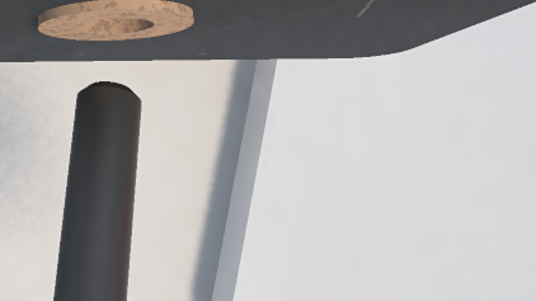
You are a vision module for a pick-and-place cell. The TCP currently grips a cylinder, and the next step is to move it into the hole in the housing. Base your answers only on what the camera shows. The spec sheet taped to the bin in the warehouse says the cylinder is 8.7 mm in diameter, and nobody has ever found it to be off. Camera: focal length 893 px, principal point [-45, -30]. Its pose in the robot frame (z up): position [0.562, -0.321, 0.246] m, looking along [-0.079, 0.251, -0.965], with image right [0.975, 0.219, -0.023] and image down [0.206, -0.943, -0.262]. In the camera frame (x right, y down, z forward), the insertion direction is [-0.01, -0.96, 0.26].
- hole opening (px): [114, 26]
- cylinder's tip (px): [110, 90]
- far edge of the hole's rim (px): [115, 33]
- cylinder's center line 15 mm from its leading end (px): [99, 198]
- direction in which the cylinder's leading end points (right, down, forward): [0.17, -0.86, 0.49]
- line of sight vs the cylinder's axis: 67°
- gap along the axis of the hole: 7.6 mm
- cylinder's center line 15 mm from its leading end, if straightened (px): [115, 204]
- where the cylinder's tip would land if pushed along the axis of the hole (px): [107, 35]
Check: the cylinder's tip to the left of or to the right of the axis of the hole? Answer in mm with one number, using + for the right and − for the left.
-1.1
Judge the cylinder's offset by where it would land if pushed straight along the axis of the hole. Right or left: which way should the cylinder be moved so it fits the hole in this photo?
right
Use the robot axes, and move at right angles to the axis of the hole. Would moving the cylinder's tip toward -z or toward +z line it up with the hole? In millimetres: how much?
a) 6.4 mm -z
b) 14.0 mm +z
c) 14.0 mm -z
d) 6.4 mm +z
d
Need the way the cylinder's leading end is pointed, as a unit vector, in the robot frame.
[-0.05, 0.97, -0.25]
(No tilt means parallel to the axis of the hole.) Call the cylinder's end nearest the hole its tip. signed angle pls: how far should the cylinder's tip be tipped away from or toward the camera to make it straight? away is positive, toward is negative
-16°
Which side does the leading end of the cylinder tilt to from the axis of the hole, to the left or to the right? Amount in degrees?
8° right
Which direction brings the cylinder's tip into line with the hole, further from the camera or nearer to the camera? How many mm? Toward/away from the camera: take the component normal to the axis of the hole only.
6.3 mm nearer
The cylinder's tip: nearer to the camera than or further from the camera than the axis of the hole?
further
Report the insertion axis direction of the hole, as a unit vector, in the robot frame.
[-0.23, 0.97, 0.00]
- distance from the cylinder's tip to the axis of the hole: 6.4 mm
